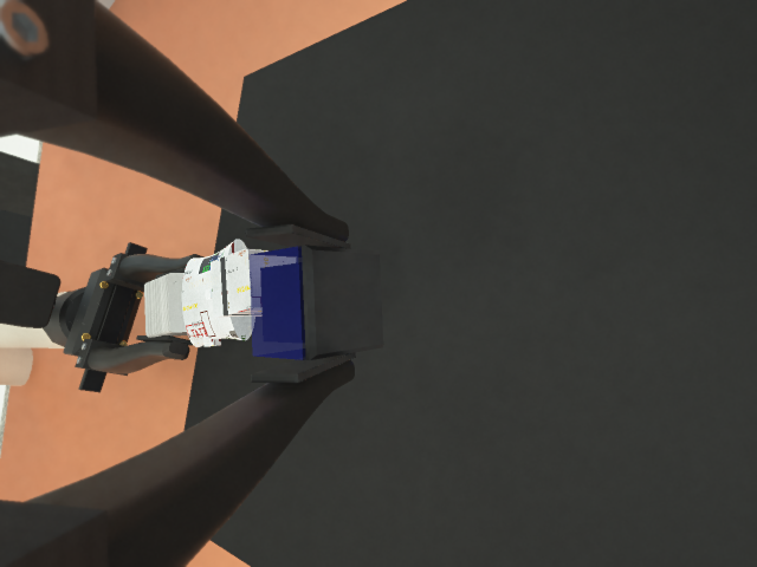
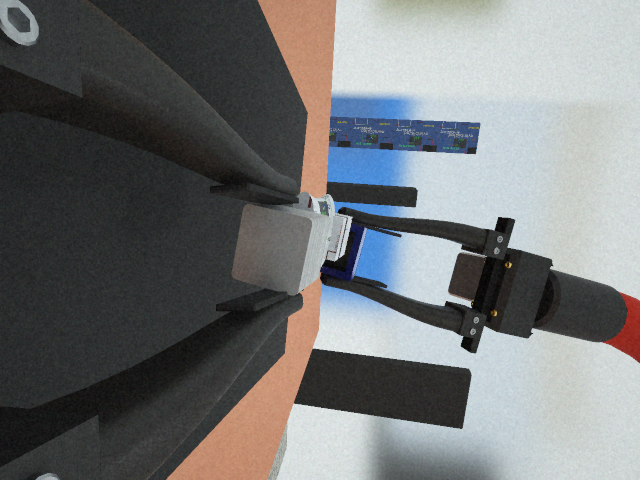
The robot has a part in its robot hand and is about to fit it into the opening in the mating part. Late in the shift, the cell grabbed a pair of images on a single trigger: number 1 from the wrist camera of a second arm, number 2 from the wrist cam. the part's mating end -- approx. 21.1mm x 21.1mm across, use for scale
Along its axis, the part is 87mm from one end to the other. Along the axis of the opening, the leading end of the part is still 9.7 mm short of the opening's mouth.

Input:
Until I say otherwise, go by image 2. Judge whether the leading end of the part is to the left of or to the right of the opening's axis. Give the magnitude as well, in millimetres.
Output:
right, 1 mm

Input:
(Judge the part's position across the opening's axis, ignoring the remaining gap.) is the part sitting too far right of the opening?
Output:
yes

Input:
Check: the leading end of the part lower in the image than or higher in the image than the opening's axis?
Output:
higher

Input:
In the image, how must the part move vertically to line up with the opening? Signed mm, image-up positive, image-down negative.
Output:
-9 mm

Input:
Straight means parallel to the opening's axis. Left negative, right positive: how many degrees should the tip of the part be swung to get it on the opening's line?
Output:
-3.9°

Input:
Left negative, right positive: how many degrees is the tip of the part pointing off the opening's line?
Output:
3.9°

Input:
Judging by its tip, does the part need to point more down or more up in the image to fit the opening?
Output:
down

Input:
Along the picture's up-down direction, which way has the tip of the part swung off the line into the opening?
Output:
Upward

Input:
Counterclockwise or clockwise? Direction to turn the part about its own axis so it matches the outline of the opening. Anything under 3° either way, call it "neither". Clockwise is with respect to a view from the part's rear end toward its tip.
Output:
neither

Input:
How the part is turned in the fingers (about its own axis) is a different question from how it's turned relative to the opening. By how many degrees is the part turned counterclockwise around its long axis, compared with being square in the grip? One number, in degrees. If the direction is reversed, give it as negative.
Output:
-16.7

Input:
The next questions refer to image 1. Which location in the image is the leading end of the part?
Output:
[275, 279]

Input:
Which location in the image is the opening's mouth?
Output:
[290, 303]

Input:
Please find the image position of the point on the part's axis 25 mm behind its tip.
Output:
[238, 290]

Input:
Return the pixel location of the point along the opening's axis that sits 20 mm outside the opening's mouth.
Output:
[256, 304]

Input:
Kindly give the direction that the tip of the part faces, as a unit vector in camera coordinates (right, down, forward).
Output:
[0.73, -0.16, -0.67]

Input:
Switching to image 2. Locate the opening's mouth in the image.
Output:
[330, 246]

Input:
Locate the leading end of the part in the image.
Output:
[330, 231]

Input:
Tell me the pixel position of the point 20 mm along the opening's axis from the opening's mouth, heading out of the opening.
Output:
[324, 247]

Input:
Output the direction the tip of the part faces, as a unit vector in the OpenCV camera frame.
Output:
[0.25, -0.09, 0.96]

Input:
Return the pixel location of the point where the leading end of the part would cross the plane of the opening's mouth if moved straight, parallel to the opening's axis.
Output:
[332, 231]

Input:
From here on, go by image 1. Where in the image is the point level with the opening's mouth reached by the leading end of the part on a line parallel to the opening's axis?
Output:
[292, 277]
